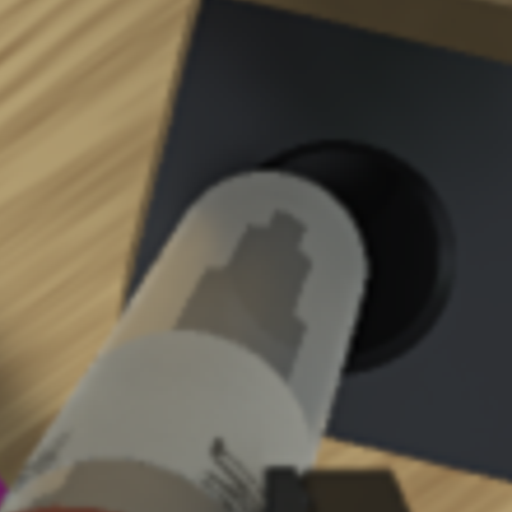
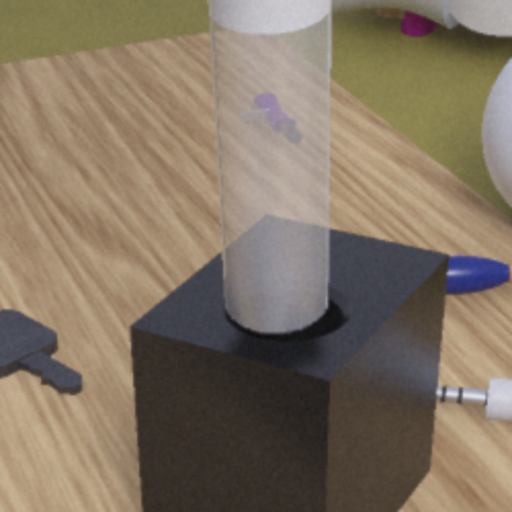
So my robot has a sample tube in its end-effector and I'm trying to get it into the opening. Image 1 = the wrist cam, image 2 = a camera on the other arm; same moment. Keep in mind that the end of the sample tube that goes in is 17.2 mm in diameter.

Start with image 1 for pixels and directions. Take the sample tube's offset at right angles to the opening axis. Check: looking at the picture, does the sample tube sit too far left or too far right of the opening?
Too far left
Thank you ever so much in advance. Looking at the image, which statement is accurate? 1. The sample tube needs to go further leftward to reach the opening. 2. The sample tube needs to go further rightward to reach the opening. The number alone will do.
2
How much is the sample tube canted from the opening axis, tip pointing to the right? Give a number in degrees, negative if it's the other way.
+7.3
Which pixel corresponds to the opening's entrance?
x=334, y=258
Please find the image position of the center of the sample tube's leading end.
x=269, y=263
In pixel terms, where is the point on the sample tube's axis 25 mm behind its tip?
x=234, y=342
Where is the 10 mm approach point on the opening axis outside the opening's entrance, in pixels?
x=340, y=286
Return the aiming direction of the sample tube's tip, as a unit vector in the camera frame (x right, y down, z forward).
[0.18, -0.18, 0.97]
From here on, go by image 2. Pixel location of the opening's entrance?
x=287, y=309
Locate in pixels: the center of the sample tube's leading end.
x=276, y=305
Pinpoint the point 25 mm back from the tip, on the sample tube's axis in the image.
x=273, y=173
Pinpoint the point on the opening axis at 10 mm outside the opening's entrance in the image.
x=288, y=256
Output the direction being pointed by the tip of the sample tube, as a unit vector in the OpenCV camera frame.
[0.07, 0.71, 0.70]
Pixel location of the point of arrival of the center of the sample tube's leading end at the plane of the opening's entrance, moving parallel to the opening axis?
x=276, y=325
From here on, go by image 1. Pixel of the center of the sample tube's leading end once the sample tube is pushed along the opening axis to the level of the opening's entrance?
x=268, y=253
